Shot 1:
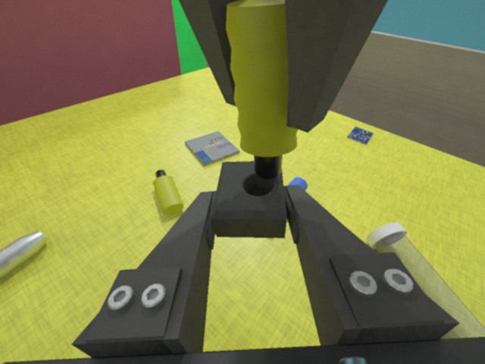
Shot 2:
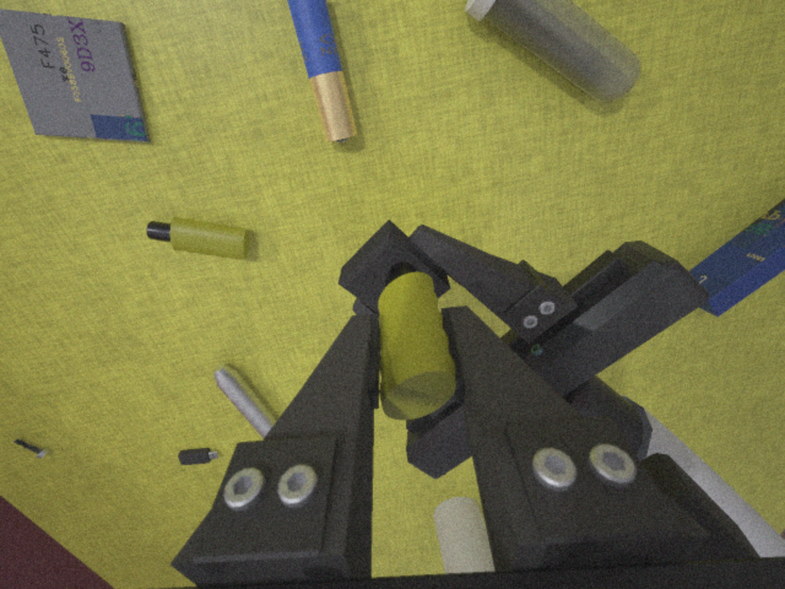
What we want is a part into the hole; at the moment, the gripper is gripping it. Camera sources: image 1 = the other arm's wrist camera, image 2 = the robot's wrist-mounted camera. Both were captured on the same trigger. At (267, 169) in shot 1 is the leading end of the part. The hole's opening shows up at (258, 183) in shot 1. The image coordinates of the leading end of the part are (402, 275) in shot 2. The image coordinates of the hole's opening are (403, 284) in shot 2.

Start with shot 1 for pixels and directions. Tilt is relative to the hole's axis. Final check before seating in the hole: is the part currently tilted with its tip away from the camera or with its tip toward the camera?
It is tilted with its tip 2° away from the camera.
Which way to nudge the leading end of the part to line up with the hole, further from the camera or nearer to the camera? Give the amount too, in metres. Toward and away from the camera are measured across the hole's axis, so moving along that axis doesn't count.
Nearer, 0.004 m
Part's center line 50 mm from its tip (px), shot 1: (269, 23)
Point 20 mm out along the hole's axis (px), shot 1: (256, 144)
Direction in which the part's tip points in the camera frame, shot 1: [0.08, 0.68, 0.73]
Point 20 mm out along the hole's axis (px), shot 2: (405, 315)
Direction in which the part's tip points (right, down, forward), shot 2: [-0.04, -0.57, 0.82]
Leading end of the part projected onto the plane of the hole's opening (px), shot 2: (402, 270)
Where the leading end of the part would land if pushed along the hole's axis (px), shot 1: (267, 176)
